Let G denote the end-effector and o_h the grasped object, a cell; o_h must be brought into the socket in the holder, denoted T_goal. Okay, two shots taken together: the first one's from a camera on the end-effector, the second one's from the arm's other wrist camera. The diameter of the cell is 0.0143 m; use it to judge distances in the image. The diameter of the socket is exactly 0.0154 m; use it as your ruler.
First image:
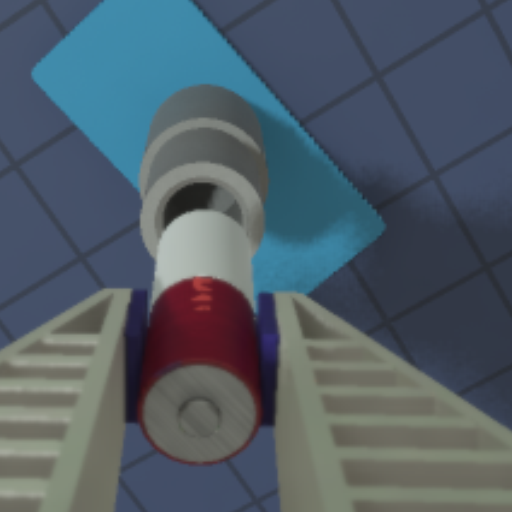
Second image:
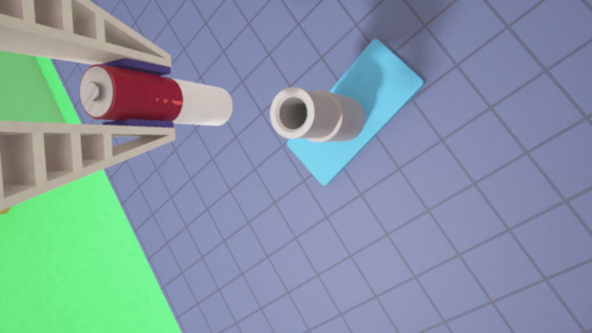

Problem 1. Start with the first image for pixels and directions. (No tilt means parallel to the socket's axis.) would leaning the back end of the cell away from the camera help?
no
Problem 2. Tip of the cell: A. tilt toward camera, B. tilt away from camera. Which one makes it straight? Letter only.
B
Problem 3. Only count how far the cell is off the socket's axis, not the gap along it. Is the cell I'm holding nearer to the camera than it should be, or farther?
It's nearer than it should be.
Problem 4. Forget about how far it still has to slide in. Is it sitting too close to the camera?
Yes
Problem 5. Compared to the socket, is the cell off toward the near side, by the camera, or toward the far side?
Toward the near side, 8.5 mm.
